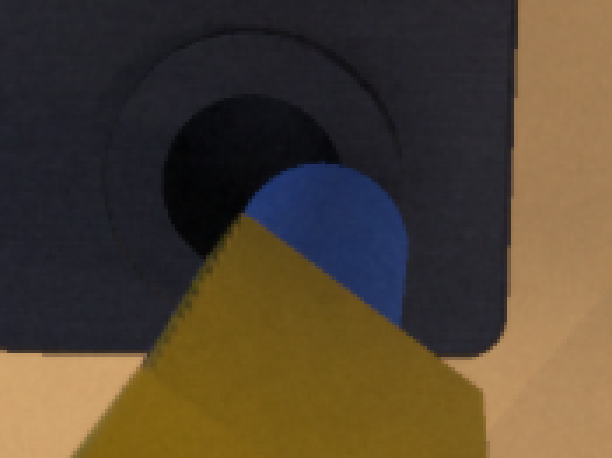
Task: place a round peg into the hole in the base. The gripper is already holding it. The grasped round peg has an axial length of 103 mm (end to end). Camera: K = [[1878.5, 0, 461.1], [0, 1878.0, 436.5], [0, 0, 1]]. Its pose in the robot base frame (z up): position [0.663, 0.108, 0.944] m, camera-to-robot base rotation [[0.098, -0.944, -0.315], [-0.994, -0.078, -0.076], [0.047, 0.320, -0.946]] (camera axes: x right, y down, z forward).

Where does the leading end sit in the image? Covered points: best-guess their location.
(323, 244)
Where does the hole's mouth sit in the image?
(253, 186)
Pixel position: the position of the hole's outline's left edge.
(162, 186)
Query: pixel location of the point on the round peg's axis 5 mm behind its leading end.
(321, 252)
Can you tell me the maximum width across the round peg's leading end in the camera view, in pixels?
134 px
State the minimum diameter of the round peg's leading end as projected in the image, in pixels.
130 px
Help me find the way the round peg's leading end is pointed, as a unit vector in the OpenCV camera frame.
[-0.01, -0.29, 0.96]
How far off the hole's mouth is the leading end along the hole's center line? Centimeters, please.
Can't tell exactly when looking along the axis: about 0.00 to 1.30 cm. A side view would settle it.
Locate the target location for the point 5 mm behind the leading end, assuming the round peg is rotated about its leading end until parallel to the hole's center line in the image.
(322, 254)
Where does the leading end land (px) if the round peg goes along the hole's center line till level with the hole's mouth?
(324, 240)
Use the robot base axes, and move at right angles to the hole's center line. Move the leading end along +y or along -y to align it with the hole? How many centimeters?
+y, 0.87 cm
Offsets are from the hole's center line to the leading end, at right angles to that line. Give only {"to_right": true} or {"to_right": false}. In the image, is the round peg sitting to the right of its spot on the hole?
{"to_right": true}
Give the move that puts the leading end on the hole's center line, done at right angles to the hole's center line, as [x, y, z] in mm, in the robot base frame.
[5.8, 8.7, 0.0]
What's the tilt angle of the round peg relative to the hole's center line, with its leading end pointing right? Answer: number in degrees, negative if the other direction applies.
2
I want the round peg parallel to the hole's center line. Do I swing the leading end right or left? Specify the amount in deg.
Left, 2°
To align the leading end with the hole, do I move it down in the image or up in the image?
Up
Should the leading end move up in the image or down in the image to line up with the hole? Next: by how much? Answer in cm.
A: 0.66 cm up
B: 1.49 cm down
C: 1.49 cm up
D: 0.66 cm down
A
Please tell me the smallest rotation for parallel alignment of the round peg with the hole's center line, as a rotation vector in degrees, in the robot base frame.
[2, -2, 0]
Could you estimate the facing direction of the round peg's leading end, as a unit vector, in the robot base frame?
[-0.03, -0.04, -1.00]
